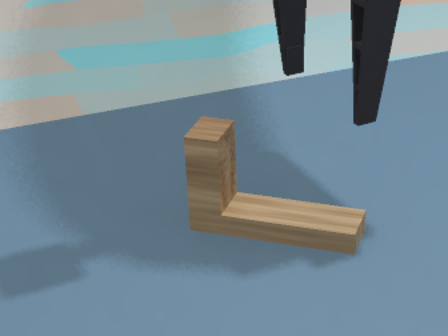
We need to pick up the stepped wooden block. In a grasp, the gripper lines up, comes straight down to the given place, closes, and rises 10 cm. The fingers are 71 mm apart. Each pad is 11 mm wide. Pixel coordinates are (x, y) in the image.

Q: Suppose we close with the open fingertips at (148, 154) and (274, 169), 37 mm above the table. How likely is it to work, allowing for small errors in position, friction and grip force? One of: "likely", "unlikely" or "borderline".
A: likely
